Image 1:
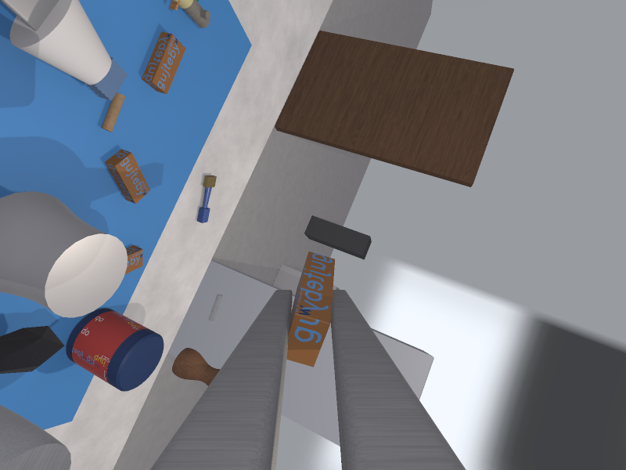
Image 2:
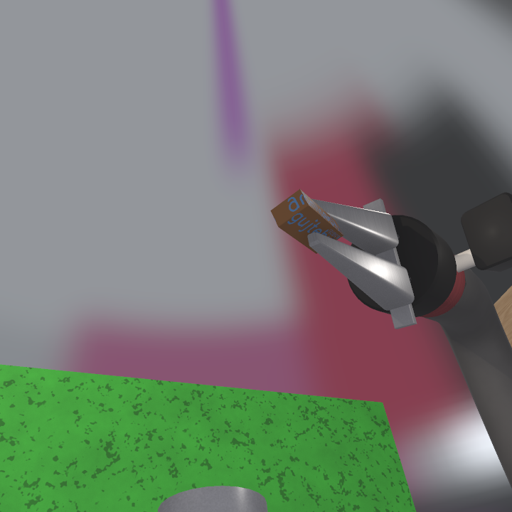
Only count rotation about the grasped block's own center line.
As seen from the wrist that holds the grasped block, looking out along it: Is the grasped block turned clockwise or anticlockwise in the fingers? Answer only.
clockwise
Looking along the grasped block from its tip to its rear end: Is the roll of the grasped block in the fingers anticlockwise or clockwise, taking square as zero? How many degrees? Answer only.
anticlockwise, 16.0°
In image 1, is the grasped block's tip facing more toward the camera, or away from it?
away
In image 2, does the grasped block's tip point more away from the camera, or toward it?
toward
